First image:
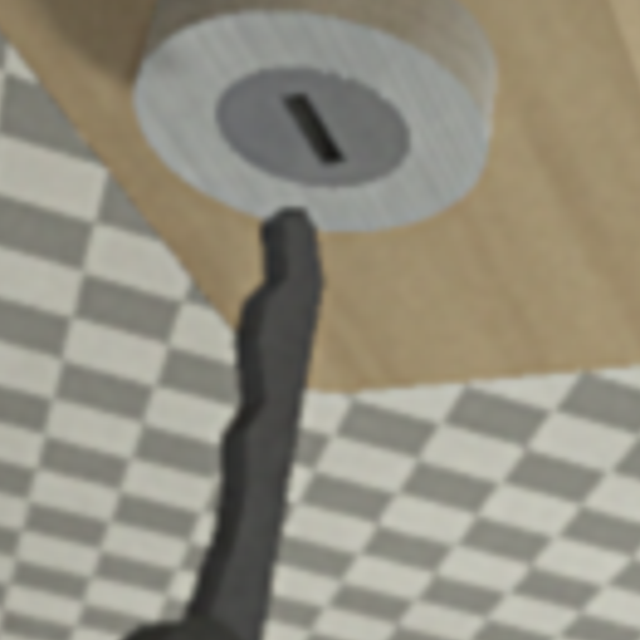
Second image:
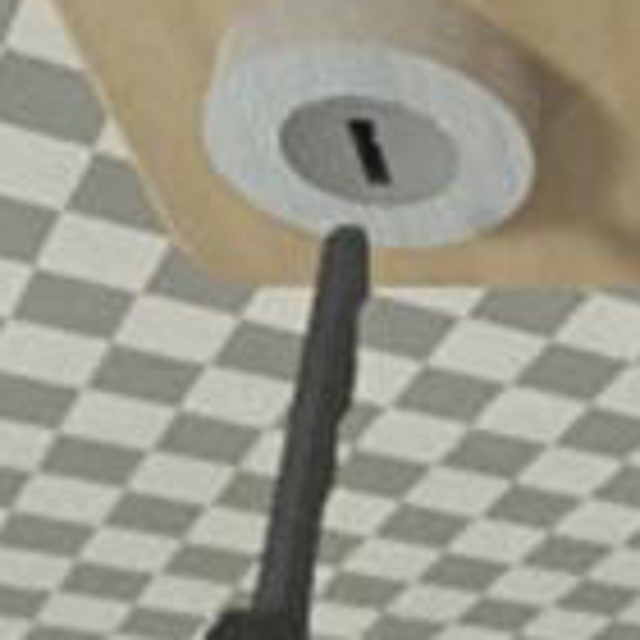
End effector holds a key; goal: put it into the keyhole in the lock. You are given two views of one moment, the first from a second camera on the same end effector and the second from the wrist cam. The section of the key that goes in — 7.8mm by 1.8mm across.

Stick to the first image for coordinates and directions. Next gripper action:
It's lined up and straight, so guide it straight in.
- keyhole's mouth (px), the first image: (314, 129)
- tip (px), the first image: (297, 216)
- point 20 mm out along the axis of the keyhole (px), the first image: (270, 367)
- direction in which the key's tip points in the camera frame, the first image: [0.00, -0.83, 0.56]
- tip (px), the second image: (355, 234)
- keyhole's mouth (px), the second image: (370, 152)
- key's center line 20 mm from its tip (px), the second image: (310, 470)
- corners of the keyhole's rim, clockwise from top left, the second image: (345, 119), (372, 119), (393, 184), (368, 184)
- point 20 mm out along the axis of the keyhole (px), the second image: (329, 373)
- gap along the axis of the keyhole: 7.8 mm
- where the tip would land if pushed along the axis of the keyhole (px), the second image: (370, 153)
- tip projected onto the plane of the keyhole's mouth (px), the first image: (313, 129)
